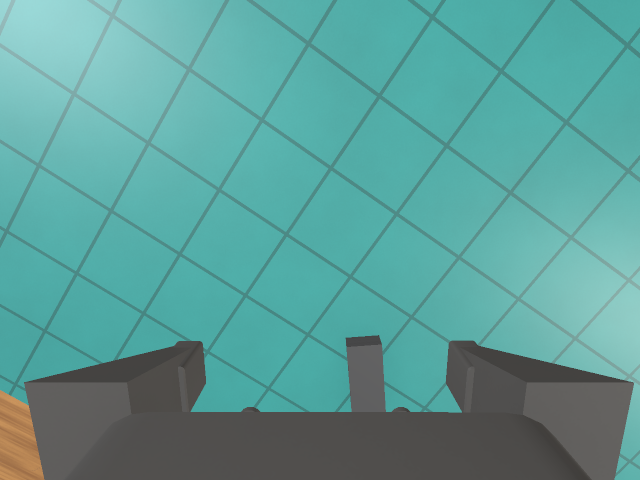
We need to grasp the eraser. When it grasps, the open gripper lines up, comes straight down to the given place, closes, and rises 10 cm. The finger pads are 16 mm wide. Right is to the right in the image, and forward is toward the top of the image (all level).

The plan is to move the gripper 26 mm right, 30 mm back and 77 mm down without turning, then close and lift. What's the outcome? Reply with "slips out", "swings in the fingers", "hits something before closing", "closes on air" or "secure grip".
secure grip
